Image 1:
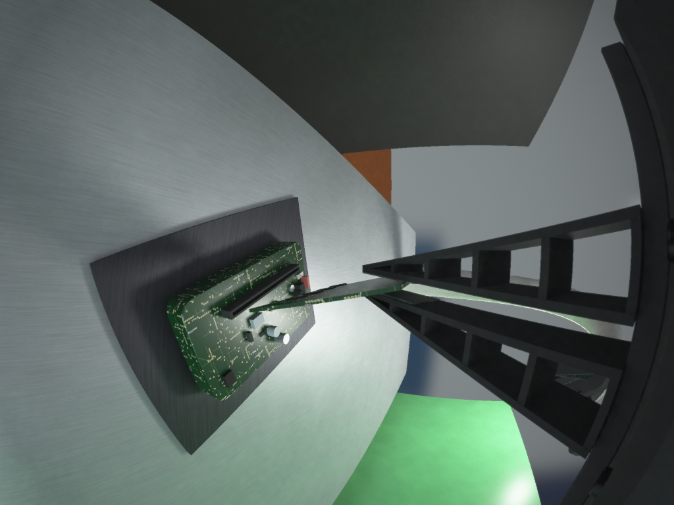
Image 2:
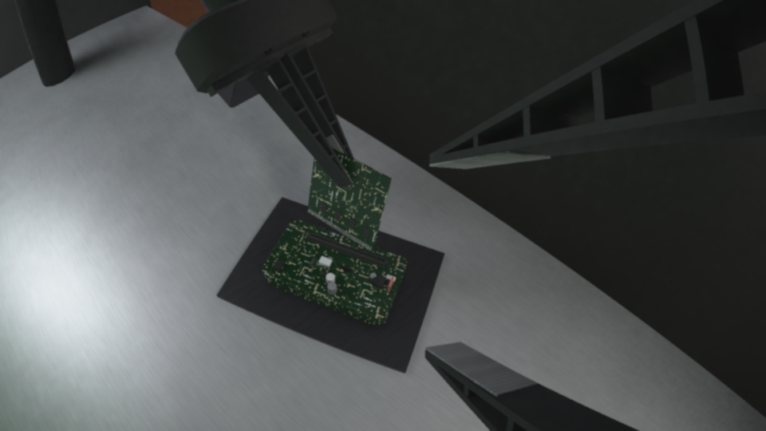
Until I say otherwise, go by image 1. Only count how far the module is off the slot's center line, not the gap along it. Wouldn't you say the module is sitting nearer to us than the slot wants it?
Yes
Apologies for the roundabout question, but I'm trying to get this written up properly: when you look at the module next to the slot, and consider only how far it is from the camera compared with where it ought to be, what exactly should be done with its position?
Move it farther from the camera
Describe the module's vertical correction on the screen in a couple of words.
Move it up
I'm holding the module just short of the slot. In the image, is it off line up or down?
down
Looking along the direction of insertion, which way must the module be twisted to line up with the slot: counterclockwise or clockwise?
counterclockwise
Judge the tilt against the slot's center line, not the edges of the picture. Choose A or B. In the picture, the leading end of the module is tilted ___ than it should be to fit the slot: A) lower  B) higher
A
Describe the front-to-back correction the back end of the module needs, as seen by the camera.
Leaning away from the camera
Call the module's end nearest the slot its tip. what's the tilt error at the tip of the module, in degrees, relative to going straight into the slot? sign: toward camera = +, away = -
-6°
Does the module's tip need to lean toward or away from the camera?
It needs to lean toward the camera.
